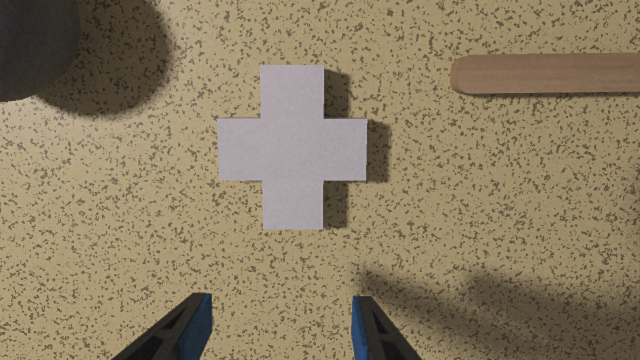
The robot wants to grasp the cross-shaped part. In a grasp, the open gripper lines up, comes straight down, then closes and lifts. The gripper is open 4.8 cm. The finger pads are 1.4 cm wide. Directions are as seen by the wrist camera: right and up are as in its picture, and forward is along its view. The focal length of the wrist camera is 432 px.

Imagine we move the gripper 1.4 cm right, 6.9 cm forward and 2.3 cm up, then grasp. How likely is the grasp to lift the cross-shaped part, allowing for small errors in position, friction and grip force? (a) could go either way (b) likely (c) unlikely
c

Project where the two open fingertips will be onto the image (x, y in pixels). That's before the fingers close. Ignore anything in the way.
(275, 224) and (369, 226)

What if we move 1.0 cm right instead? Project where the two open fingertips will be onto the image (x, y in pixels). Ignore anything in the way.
(241, 311) and (379, 314)

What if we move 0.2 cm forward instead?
(213, 310) and (351, 312)

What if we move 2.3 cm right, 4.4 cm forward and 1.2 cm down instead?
(288, 308) and (396, 310)

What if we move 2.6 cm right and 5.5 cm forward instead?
(296, 276) and (397, 278)

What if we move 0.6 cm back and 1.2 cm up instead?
(208, 281) and (352, 284)

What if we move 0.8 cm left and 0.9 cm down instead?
(189, 337) and (328, 340)

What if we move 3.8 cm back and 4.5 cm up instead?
(176, 183) and (362, 187)

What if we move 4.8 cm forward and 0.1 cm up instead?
(238, 276) and (343, 278)
